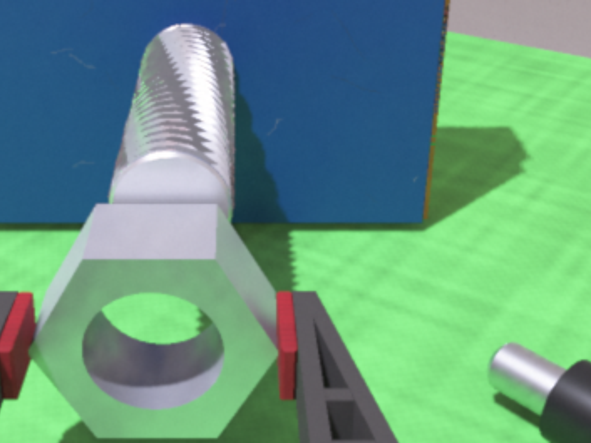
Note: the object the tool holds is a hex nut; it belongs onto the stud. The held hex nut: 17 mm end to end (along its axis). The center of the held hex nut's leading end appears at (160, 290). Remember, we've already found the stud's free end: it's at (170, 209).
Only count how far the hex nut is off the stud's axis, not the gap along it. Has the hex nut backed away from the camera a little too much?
Yes
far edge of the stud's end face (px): (164, 259)
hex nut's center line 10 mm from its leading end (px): (156, 325)
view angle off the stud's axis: 28.1°
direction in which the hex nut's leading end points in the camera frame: [0.00, -0.47, 0.88]
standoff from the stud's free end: 0.8 mm
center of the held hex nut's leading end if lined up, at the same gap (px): (170, 212)
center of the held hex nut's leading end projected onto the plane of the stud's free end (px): (161, 287)
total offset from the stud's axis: 14.5 mm
